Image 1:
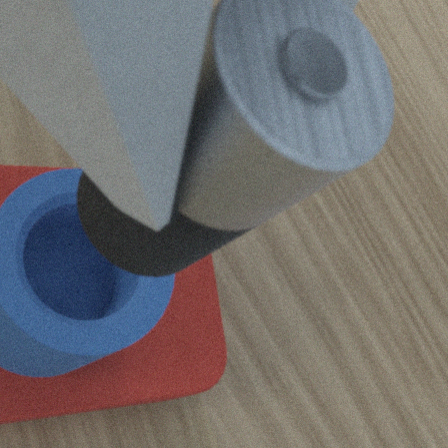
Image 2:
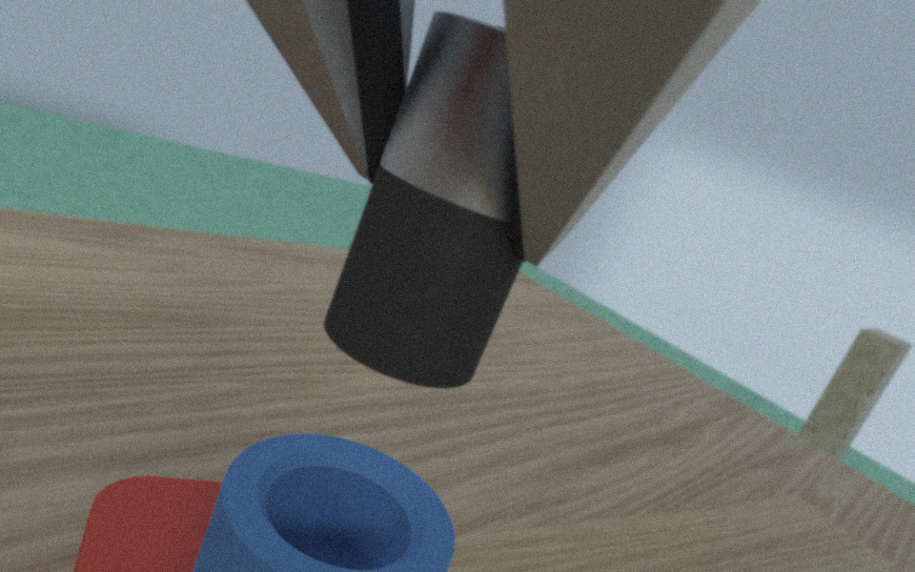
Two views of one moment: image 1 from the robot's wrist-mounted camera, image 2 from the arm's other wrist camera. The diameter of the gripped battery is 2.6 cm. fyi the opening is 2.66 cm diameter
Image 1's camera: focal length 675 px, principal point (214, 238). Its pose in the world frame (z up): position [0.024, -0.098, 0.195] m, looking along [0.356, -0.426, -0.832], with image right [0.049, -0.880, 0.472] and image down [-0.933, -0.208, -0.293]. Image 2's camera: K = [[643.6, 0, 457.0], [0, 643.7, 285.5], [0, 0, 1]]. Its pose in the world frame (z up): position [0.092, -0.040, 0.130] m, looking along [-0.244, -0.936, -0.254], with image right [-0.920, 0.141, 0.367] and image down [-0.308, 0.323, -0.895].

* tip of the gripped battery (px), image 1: (146, 207)
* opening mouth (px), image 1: (87, 258)
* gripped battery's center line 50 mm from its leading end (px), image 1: (311, 66)
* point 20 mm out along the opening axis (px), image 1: (120, 230)
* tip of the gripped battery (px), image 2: (399, 347)
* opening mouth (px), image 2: (344, 504)
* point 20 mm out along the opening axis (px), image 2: (382, 408)
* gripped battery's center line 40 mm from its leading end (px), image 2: (492, 113)
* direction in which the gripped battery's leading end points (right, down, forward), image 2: [-0.37, 0.90, 0.25]
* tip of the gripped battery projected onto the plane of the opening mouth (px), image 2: (339, 500)
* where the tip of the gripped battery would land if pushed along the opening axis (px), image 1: (91, 254)
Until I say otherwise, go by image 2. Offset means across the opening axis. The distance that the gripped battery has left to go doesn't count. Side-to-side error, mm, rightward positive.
-1 mm
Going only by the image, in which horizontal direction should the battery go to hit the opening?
Rightward
